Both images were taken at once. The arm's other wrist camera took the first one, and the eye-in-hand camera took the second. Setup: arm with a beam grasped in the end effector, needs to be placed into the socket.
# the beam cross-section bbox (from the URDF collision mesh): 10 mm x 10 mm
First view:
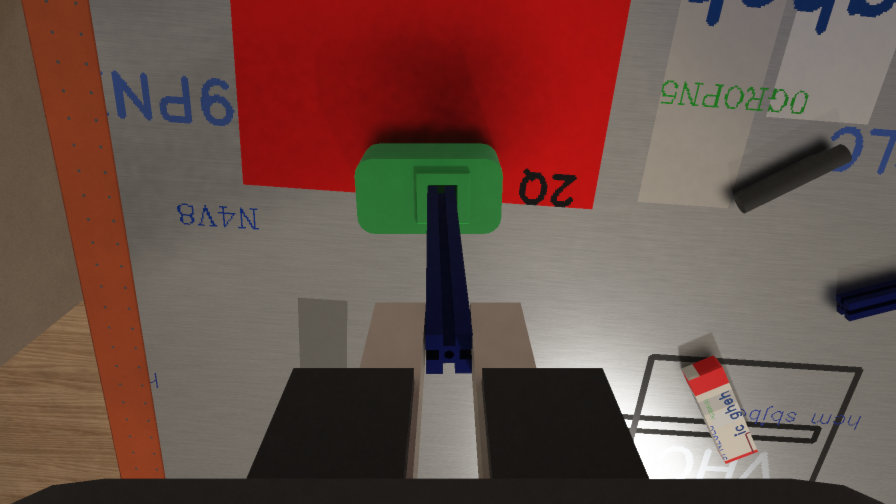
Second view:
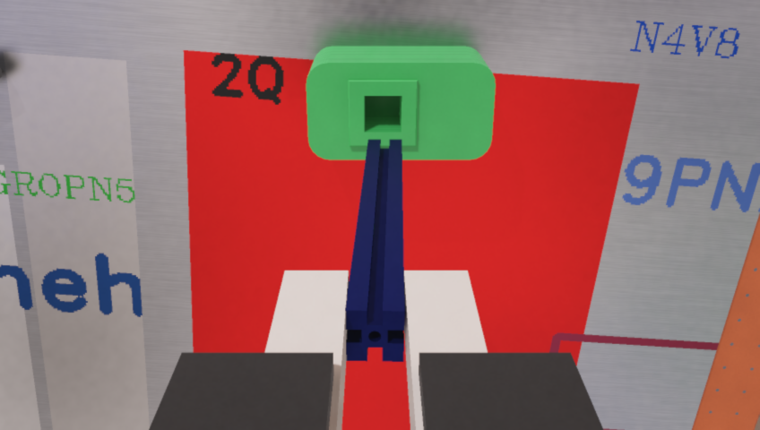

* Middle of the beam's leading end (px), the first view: [440, 198]
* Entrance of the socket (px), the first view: [442, 198]
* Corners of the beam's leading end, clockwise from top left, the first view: [427, 186], [454, 185], [454, 211], [427, 211]
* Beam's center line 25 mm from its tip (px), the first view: [442, 223]
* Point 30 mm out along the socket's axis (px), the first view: [442, 224]
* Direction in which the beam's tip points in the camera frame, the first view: [-0.03, -0.42, 0.91]
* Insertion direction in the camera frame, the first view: [0.00, -0.40, 0.92]
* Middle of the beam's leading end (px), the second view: [384, 155]
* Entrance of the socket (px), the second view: [382, 114]
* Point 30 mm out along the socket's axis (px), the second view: [383, 143]
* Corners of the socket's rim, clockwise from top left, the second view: [364, 95], [401, 95], [401, 132], [364, 132]
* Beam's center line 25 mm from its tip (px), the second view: [383, 184]
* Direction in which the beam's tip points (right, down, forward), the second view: [0.03, -0.37, 0.93]
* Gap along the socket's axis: 20.6 mm
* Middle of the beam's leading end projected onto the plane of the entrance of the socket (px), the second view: [384, 134]
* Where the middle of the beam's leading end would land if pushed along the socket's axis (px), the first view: [441, 182]
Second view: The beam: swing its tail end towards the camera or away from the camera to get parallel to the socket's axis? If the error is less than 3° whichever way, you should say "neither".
neither
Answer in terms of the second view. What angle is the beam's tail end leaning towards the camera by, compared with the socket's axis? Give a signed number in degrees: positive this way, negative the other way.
1
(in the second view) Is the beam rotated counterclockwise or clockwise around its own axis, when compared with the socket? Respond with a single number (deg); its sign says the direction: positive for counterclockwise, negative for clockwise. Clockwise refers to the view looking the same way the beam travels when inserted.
0
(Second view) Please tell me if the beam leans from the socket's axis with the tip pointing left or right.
Right
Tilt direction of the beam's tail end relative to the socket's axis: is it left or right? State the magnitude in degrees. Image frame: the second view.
2° left
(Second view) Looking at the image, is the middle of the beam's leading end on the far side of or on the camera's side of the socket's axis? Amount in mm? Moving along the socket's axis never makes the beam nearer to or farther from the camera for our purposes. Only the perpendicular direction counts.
6.8 mm to the far side
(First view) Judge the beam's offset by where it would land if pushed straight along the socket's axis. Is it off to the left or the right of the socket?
left
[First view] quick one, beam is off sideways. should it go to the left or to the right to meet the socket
to the right
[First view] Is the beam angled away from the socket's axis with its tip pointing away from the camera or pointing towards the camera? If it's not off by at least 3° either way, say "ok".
ok
